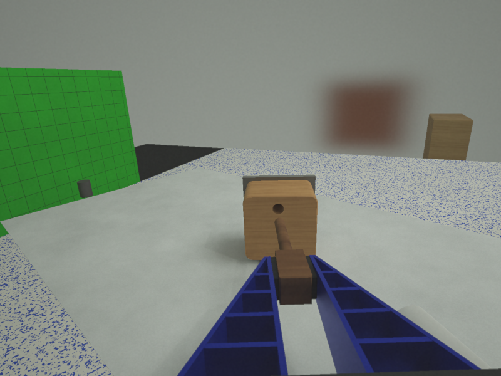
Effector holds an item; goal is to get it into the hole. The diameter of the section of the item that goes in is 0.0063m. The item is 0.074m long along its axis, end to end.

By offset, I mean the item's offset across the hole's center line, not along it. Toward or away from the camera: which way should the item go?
Toward the camera
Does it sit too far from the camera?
Yes.
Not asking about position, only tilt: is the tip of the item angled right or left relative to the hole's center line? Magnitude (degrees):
4 degrees left
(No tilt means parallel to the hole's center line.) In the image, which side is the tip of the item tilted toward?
Left
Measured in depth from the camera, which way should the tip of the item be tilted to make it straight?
Toward the camera
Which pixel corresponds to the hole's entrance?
(278, 208)
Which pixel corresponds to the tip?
(279, 222)
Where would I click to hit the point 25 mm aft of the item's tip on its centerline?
(283, 238)
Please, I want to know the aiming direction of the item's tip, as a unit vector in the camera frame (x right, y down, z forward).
[0.00, -0.26, 0.97]
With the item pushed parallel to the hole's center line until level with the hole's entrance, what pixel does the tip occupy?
(278, 214)
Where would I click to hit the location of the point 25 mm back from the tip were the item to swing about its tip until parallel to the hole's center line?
(280, 241)
